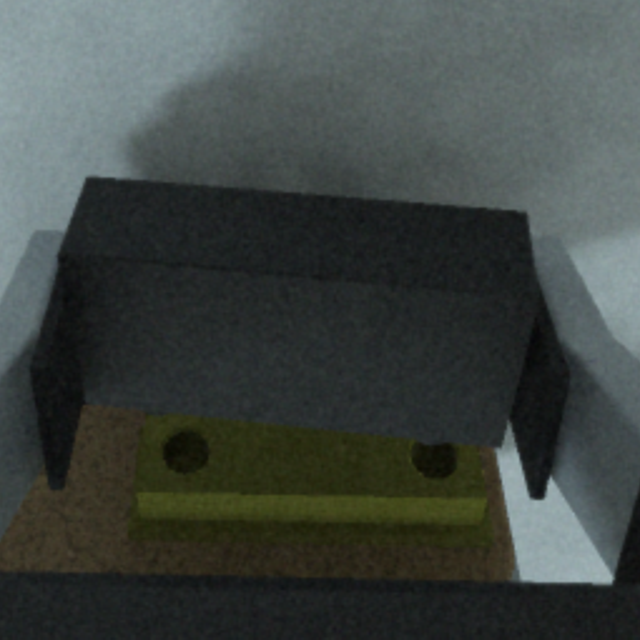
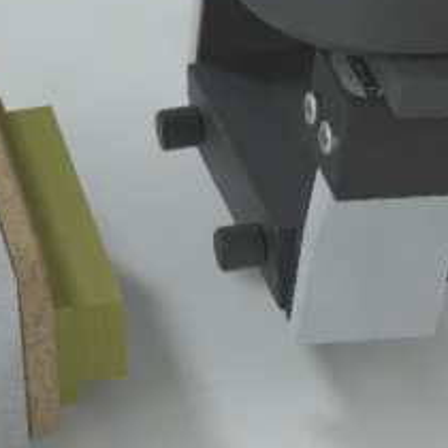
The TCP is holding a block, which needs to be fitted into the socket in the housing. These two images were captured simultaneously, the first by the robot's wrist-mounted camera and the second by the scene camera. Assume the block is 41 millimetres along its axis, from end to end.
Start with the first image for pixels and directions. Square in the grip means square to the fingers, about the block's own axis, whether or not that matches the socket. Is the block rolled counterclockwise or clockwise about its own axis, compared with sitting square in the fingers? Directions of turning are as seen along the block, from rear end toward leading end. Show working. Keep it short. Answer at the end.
Across its leading end, its midline runs from (137, 395) to (452, 428)
Square in the fingers, that would run from (135, 408) to (450, 413)
So it's rolled about 6° clockwise
Answer: clockwise

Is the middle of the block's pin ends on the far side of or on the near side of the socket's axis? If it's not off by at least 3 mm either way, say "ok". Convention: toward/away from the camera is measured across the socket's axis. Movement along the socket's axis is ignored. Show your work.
The first image: leading end at (292, 411), socket at (309, 452)
The second image: leading end at (187, 188), socket at (88, 234)
Let g be the gap along the axis, d the offset away from the first image's camera, and s the offset to the right in the first image
s ≈ -3.1 mm
In the first image it looks 5.7 mm out along the axis: 0.51 g + 0.86 d + 0.01 s = 5.7
In the second image it looks 17.4 mm out along the axis: 0.99 g - 0.08 d + 0.12 s = 17.4
Solving: g = 17.6 mm, d = -3.8 mm
Answer: near side

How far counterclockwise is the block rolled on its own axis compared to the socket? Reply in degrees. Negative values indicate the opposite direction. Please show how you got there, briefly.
Across its leading end, its midline runs from (137, 395) to (452, 428)
Matched to the socket, that would run from (135, 408) to (450, 413)
So it's rolled about 6° clockwise
Answer: -6
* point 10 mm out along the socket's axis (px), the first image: (311, 418)
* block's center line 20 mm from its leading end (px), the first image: (294, 330)
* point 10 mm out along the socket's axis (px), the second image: (147, 224)
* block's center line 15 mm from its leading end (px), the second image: (274, 174)
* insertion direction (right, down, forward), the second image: [-0.97, 0.15, -0.19]
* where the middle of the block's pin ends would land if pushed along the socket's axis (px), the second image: (82, 205)
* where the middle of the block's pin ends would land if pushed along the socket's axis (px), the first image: (290, 472)
